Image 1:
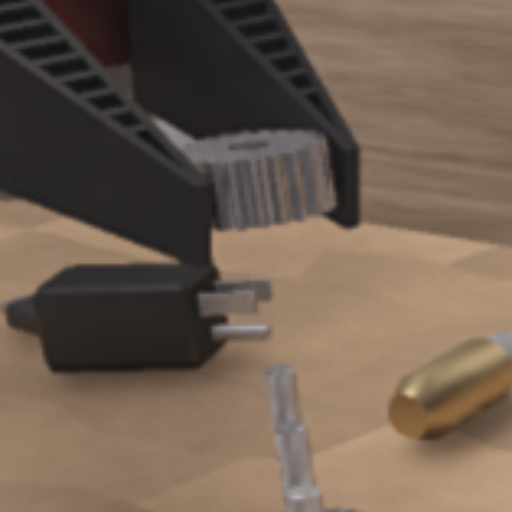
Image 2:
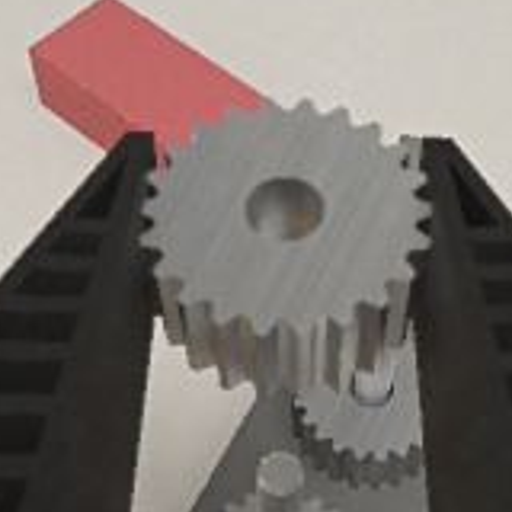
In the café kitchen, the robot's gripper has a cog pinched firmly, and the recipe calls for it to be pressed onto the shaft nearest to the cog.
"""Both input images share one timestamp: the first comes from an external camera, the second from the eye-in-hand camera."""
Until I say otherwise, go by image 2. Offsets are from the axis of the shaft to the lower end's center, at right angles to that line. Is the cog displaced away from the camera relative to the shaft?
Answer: Yes
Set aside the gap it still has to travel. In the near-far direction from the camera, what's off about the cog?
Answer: It's too far from the camera.
